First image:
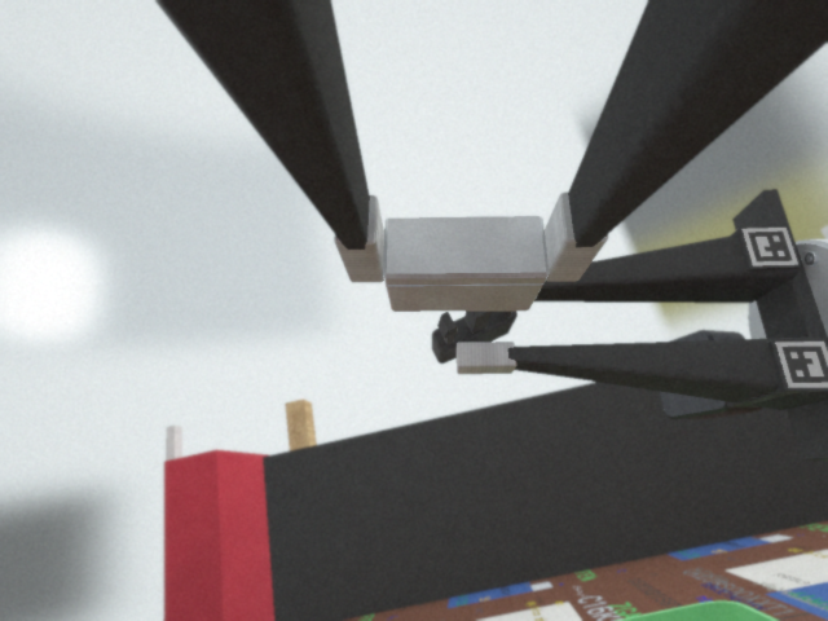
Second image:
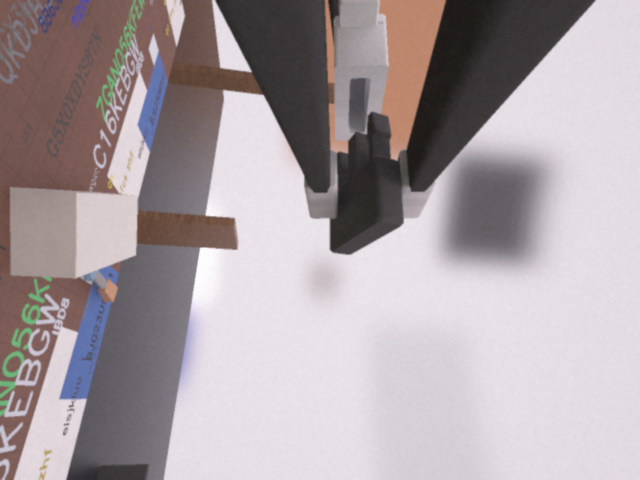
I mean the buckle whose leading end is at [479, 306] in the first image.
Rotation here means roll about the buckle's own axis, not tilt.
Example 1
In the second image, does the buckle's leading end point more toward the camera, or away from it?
away

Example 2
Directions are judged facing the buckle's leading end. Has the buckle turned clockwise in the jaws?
no

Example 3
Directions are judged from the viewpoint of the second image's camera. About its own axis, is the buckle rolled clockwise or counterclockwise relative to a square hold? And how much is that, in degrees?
clockwise, 25 deg

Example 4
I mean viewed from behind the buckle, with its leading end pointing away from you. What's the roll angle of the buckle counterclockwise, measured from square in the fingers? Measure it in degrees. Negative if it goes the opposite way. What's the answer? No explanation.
-25
